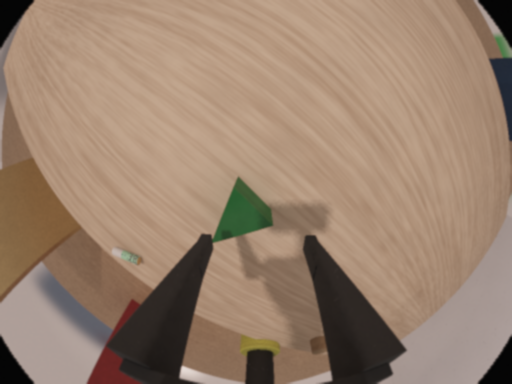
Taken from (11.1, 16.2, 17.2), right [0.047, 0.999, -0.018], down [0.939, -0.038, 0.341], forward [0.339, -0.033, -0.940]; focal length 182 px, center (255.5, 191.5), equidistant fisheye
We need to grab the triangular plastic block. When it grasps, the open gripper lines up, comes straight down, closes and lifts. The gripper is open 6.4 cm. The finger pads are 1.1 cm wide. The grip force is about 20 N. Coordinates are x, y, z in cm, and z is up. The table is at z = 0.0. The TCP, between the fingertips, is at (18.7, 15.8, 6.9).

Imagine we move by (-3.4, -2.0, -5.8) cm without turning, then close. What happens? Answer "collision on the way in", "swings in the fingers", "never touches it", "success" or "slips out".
slips out

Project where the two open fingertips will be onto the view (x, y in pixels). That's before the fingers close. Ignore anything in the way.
(202, 175) and (270, 175)

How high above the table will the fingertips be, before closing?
1.1 cm
